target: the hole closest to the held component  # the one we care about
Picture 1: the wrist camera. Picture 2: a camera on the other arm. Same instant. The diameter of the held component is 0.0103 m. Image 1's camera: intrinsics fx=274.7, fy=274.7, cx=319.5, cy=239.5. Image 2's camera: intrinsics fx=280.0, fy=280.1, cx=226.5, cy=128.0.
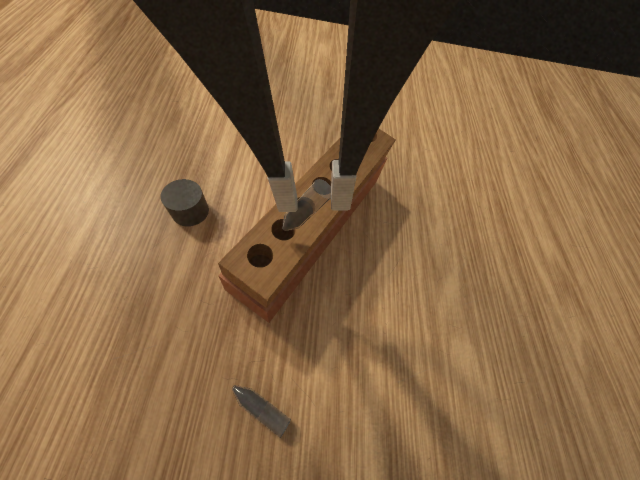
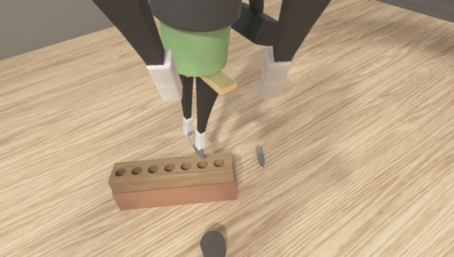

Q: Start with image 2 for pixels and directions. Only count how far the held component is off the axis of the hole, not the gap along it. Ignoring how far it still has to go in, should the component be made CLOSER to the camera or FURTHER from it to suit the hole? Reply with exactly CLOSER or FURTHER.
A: CLOSER
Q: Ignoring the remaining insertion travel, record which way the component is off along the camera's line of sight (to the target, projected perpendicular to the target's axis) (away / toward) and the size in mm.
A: Away, 1.7 mm
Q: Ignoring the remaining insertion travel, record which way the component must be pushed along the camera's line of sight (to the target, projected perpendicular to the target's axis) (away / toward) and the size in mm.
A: Toward, 1.7 mm
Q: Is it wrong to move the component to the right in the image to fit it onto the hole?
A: Yes
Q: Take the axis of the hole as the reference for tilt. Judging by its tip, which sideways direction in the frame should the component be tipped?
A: Left
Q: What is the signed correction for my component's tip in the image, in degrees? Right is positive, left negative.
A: -16°
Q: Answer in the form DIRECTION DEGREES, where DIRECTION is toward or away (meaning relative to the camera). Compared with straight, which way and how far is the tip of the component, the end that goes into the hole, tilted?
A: toward 18
